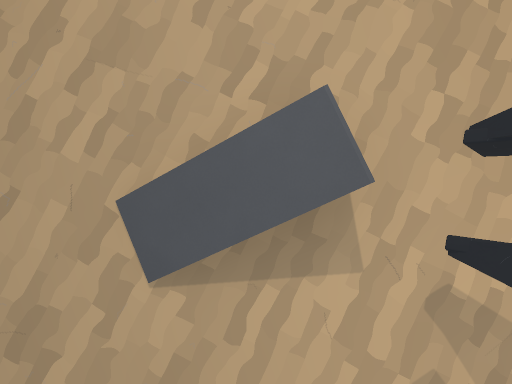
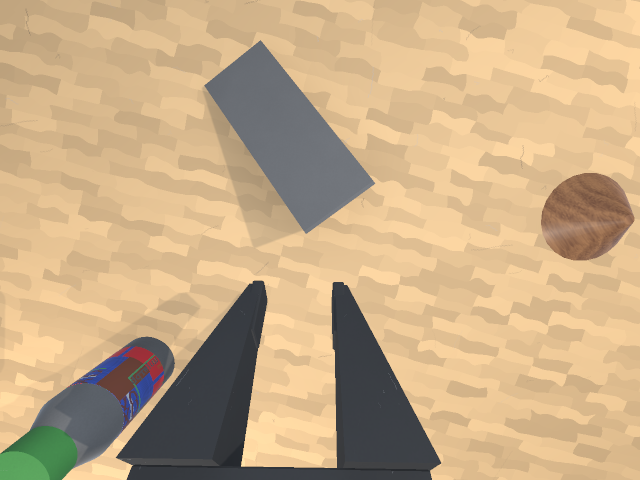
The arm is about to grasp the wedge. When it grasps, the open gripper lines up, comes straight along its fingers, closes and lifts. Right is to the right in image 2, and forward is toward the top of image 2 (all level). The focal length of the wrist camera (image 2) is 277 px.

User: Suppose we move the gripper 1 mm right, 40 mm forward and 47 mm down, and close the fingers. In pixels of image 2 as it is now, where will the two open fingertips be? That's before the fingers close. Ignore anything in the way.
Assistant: (280, 208) and (331, 209)

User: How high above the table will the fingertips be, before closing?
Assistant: 20 mm

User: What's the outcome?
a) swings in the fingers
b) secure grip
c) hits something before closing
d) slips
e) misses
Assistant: c

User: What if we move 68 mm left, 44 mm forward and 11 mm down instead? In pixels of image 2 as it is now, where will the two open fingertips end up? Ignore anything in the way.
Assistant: (137, 201) and (200, 203)

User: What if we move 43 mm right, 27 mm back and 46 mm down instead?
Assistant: (344, 309) and (393, 310)

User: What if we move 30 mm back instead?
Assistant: (267, 347) and (331, 348)
